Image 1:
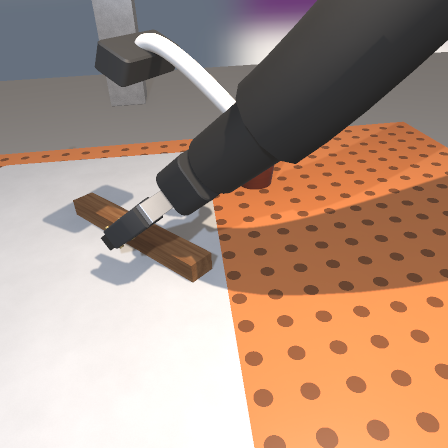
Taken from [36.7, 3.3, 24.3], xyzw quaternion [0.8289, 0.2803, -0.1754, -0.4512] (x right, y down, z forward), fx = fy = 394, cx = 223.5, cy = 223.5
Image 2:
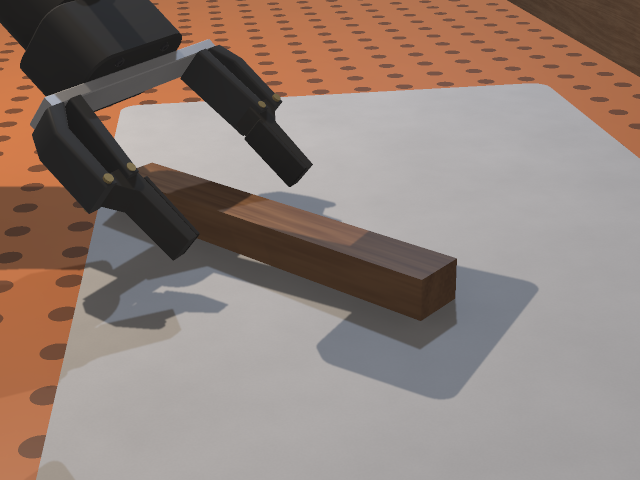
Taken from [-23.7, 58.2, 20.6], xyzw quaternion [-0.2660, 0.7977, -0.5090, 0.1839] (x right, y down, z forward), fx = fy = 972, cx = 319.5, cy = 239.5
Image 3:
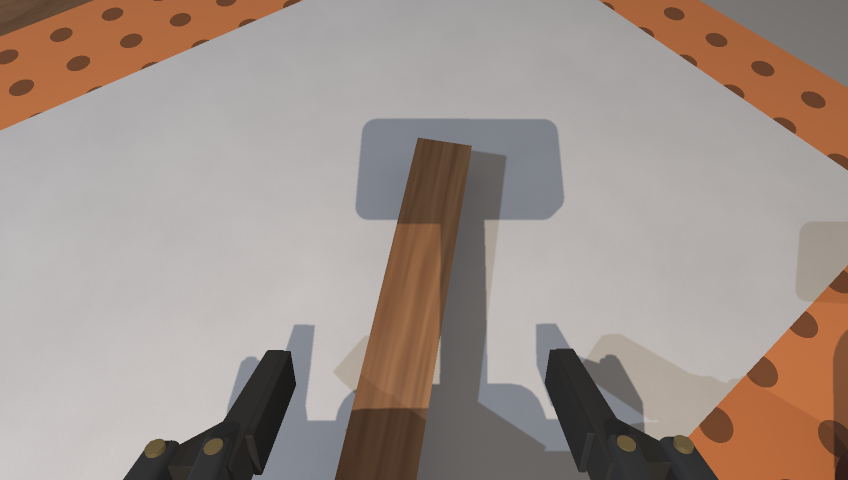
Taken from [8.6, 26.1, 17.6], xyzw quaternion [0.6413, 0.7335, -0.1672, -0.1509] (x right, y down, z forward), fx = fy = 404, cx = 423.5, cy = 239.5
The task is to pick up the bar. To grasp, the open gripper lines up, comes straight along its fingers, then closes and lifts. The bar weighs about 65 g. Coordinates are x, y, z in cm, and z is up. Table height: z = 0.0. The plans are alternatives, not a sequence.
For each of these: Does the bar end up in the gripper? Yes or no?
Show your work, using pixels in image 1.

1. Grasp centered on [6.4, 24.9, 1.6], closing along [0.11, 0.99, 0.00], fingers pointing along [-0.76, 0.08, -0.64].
Open fingertips: [99, 246] and [170, 212]
Their height above the table: 1.6 cm
Way in: clear.
The fingers overlap it by 1.6 cm from their tips.
Width at the pads: 2.7 cm
Once gripped, the pads press on it head-on.
Weight: about 65 g
Center of mass: [135, 231]
The pads can hold that.
Answer: Yes

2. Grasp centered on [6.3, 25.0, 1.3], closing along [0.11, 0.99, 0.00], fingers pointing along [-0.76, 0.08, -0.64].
Open fingertips: [100, 248] and [170, 213]
Their height above the table: 1.3 cm
Way in: clear.
The fingers overlap it by 2.0 cm from their tips.
Width at the pads: 2.7 cm
Once gripped, the pads press on it head-on.
Weight: about 65 g
Center of mass: [135, 231]
The pads can hold that.
Answer: Yes

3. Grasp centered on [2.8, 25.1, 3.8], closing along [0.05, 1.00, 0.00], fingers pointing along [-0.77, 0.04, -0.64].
Open fingertips: [76, 217] and [146, 185]
Their height above the table: 3.8 cm
Way in: clear.
Between the pads: nothing. They close 1.6 cm to the side of it.
Answer: No

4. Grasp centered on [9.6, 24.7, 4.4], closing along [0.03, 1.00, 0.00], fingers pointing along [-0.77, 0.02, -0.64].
Open fingertips: [114, 236] and [185, 198]
Their height above the table: 4.4 cm
Way in: clear.
Between the pads: nothing. They close 2.3 cm to the side of it.
Answer: No

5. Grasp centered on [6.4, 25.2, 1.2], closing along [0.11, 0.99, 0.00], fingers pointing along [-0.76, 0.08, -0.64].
Open fingertips: [102, 248] and [172, 214]
Their height above the table: 1.2 cm
Way in: clear.
The fingers overlap it by 2.2 cm from their tips.
Width at the pads: 2.7 cm
Once gripped, the pads press on it head-on.
Weight: about 65 g
Center of mass: [135, 231]
The pads can hold that.
Answer: Yes

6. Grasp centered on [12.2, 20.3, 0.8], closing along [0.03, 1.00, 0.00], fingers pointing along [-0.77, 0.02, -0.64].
Open fingertips: [100, 304] and [177, 253]
Their height above the table: 0.8 cm
Way in: a finger hits the bar at [196, 252].
Answer: No

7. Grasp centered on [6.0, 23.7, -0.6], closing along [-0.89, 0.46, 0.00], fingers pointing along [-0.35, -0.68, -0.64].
Open fingertips: [120, 228] and [139, 272]
Their height above the table: -0.6 cm
Way in: a finger hits the bar at [177, 242].
Answer: No
